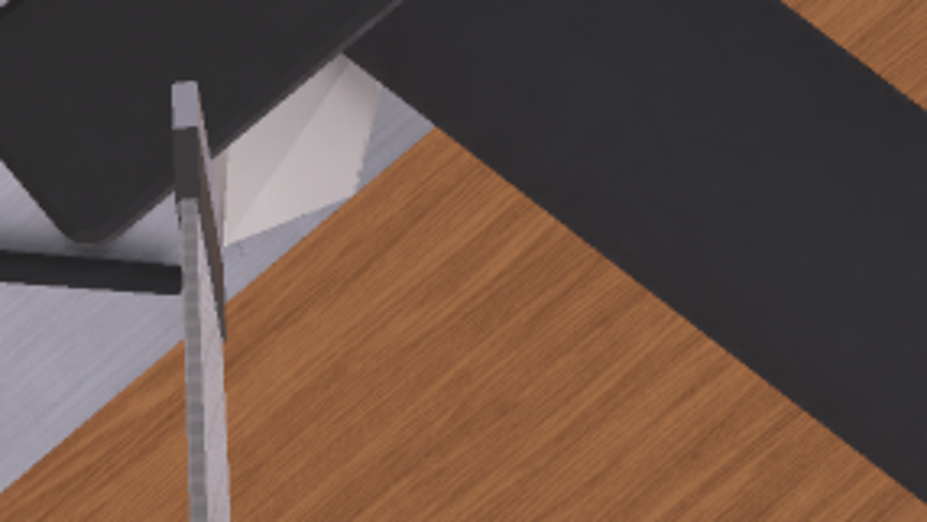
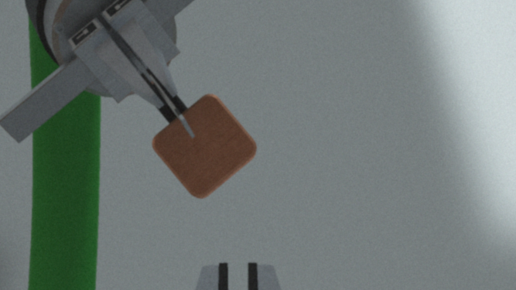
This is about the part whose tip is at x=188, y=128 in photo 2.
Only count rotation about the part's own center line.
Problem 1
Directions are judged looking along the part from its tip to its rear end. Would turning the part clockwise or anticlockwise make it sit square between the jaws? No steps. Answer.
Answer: anticlockwise
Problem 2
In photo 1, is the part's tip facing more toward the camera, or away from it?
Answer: away
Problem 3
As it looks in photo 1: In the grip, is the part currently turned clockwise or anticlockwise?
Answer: anticlockwise
